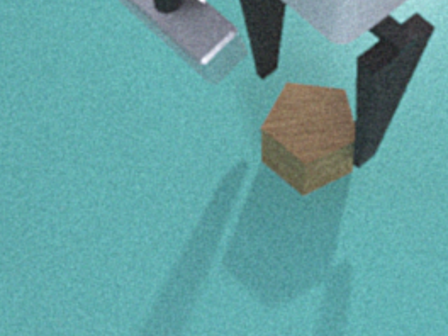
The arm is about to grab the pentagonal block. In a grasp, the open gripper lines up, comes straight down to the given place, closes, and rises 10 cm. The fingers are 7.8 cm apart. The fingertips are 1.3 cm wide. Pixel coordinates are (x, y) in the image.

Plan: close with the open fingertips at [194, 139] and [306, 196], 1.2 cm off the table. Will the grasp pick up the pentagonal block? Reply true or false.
false
